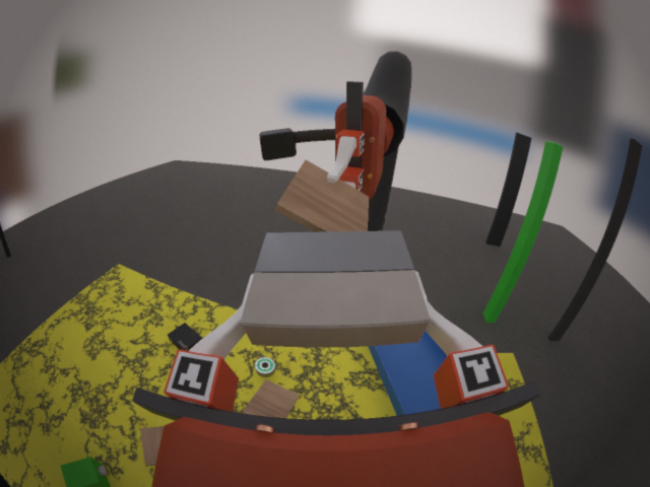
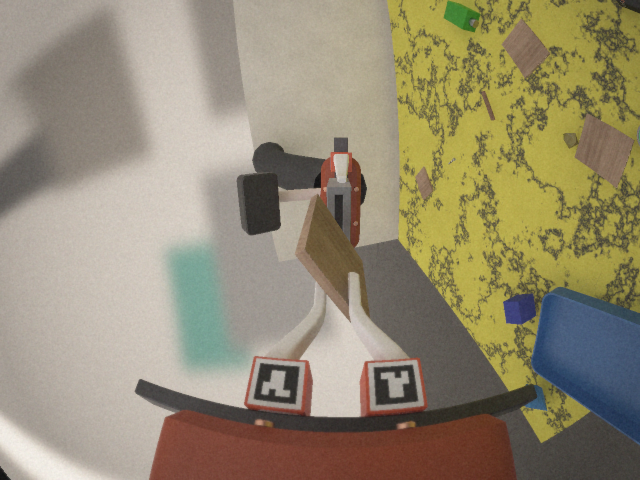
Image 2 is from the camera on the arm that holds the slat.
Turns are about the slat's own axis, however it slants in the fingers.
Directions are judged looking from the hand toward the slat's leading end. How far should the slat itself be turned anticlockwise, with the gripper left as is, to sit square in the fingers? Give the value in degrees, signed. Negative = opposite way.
-31
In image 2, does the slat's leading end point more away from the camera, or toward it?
Away
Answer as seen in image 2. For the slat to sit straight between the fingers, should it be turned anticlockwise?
No
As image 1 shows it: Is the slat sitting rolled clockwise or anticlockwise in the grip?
Clockwise
